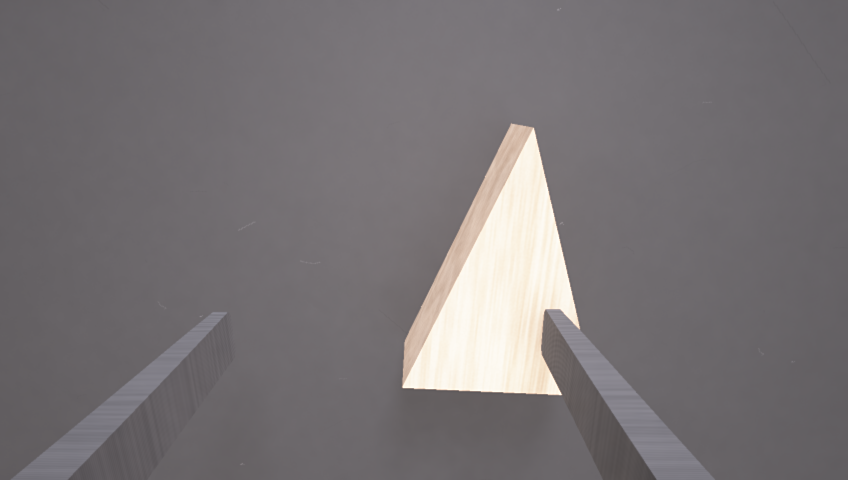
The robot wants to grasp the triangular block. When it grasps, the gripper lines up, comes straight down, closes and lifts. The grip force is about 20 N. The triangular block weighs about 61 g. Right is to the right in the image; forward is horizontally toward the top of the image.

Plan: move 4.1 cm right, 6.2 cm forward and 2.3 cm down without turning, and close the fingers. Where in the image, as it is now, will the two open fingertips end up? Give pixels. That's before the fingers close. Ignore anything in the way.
[355, 138] and [654, 137]

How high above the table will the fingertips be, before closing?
1.0 cm

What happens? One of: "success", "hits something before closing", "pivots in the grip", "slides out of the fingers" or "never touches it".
success

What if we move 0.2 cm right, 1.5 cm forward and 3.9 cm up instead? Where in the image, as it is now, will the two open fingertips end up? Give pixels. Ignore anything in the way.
[166, 358] and [597, 354]

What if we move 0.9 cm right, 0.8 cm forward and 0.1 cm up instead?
[257, 312] and [572, 310]

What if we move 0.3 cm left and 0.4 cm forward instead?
[222, 323] and [533, 320]

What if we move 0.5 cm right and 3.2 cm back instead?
[259, 414] and [549, 411]

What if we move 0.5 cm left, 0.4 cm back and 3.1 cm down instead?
[253, 305] and [509, 303]

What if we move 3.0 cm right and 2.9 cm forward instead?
[316, 249] and [642, 246]
